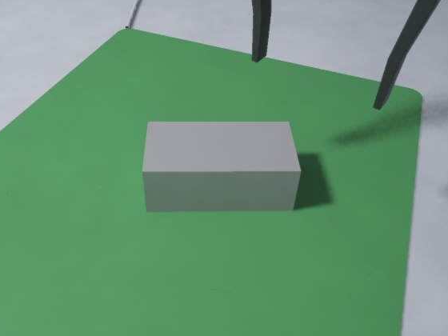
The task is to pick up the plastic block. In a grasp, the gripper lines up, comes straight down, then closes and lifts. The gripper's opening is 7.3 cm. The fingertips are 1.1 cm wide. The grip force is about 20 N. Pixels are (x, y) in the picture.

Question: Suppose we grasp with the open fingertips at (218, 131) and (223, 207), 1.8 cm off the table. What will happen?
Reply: It's held firmly, and lifts cleanly.
